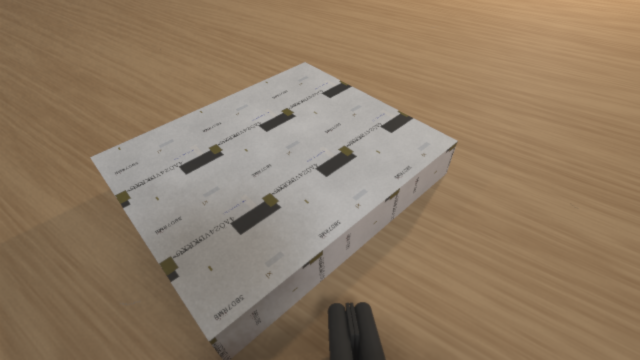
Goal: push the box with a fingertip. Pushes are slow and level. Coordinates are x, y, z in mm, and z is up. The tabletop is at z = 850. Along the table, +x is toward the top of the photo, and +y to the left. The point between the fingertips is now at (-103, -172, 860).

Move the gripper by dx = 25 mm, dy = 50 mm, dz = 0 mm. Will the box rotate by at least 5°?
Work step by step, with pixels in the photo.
The push goes from (349, 322) to (237, 268).
In the photo, it goes mostly left.
The center of mass is at (277, 165). Projected to the push's height, it's at (278, 169).
The push's line passes below the center of mass.
Pushing left, below the center of mass, turns it clockwise.
Answer: Yes.
